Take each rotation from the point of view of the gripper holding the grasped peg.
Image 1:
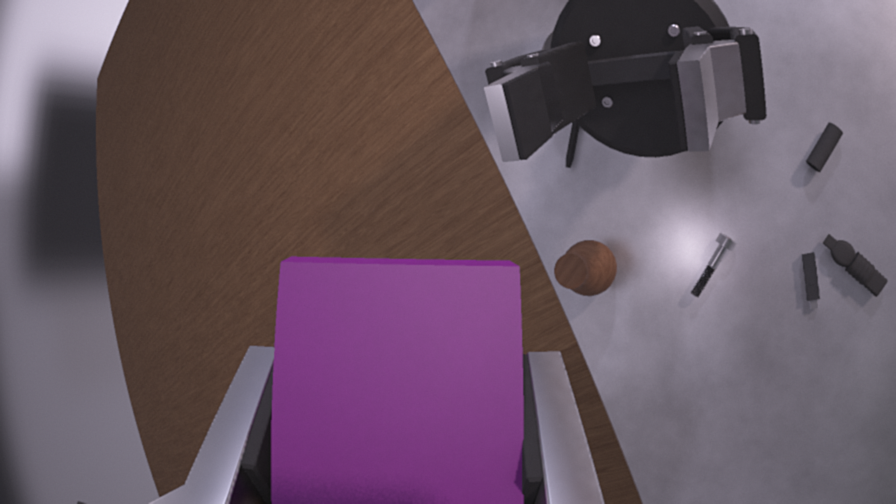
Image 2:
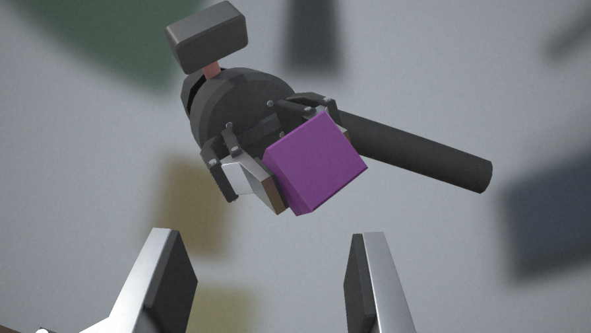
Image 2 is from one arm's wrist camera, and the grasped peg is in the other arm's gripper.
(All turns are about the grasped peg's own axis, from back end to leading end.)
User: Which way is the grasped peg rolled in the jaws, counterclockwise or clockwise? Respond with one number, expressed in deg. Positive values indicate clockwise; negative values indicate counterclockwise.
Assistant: +4

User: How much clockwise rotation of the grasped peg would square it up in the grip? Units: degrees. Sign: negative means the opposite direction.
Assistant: -4
